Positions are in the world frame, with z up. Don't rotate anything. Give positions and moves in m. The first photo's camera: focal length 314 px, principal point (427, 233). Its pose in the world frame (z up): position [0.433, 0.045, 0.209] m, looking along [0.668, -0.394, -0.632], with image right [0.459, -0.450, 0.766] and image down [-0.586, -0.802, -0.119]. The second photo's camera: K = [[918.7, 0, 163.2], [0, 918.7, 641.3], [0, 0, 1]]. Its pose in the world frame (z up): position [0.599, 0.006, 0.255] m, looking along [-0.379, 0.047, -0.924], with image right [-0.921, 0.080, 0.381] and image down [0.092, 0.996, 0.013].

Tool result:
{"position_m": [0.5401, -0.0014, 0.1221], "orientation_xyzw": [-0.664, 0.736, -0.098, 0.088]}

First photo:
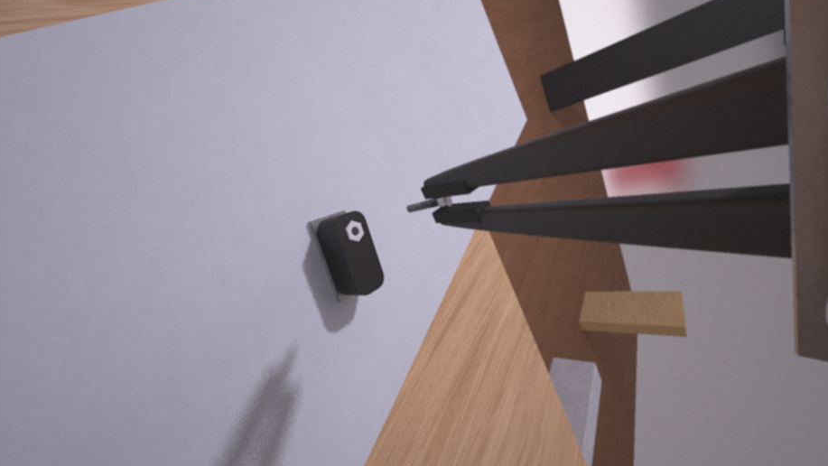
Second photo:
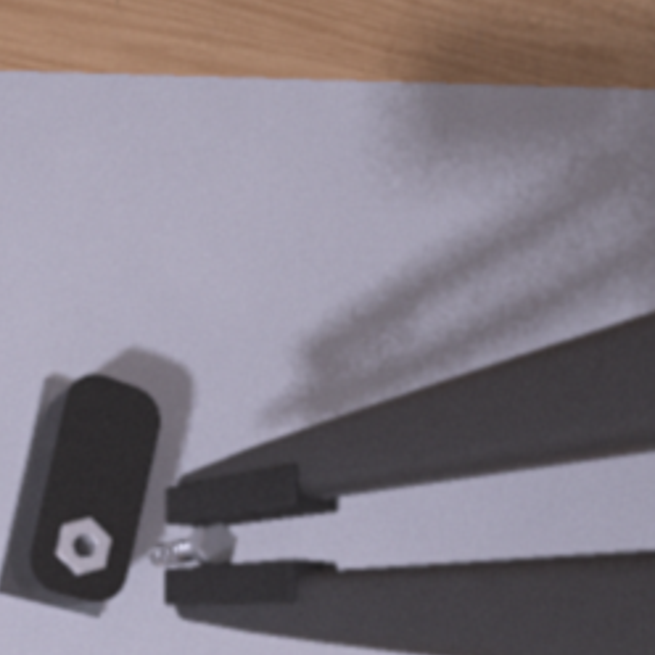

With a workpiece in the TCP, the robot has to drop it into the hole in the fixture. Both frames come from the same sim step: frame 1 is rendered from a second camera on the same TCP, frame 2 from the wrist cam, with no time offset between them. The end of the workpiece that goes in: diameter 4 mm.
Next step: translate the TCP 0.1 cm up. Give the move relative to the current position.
[0.0000, 0.0000, 0.0010]
